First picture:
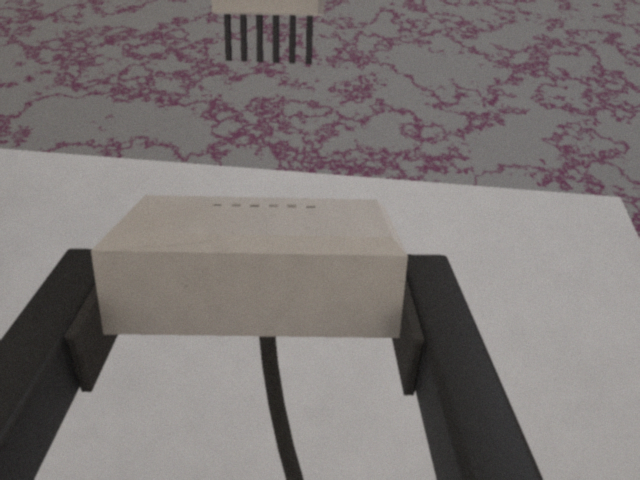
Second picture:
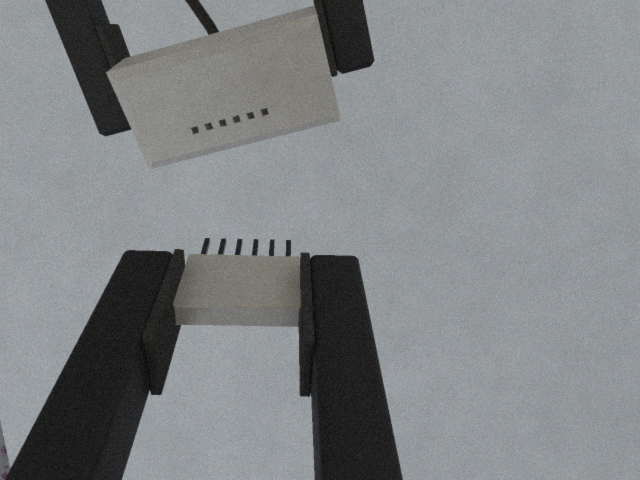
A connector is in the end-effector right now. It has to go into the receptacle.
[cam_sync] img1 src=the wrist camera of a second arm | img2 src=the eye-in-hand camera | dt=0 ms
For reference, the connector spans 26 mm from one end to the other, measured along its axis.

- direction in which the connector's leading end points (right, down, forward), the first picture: [-0.02, 0.93, 0.38]
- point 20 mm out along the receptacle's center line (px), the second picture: (219, 152)
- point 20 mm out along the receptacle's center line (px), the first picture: (262, 95)
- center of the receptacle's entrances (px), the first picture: (263, 205)

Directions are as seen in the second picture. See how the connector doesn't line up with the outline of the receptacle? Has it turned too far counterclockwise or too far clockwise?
clockwise

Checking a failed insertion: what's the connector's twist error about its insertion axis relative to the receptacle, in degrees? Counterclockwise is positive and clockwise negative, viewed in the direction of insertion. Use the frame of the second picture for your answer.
-17°

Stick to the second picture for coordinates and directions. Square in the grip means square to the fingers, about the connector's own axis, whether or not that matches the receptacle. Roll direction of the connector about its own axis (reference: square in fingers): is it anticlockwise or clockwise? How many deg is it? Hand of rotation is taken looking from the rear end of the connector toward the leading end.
0°
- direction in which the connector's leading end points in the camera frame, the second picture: [-0.03, -0.52, 0.86]
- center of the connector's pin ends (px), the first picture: (268, 62)
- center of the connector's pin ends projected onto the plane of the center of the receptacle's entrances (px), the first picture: (268, 178)
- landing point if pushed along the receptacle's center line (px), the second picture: (255, 192)
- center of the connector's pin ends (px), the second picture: (248, 241)

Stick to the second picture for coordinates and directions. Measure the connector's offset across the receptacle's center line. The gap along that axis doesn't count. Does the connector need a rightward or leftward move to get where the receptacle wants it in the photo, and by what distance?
Leftward, 10 mm

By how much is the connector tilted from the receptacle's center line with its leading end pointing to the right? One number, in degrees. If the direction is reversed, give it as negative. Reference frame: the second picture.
0
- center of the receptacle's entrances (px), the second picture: (229, 121)

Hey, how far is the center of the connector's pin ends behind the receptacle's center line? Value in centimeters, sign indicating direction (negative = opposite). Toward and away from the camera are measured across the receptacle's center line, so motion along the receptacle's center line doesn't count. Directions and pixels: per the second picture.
1.7

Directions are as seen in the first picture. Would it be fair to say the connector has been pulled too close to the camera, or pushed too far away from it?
pushed

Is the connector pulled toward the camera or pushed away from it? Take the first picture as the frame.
pushed
